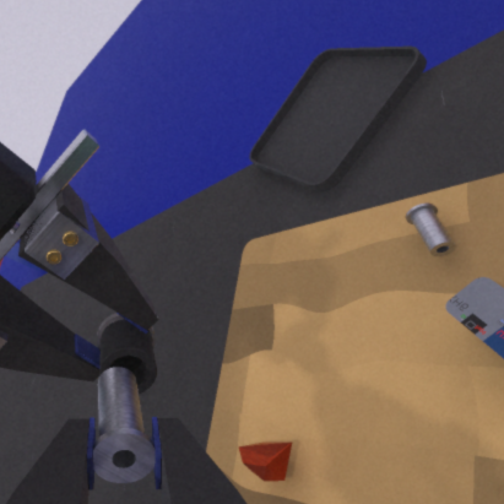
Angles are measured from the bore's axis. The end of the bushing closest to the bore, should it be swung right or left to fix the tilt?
It should be swung right.
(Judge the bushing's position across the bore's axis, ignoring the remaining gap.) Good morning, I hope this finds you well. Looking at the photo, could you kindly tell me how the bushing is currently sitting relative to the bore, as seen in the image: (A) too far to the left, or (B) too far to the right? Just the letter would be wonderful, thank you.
A
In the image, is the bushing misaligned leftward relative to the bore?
Yes
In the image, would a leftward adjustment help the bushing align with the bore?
No
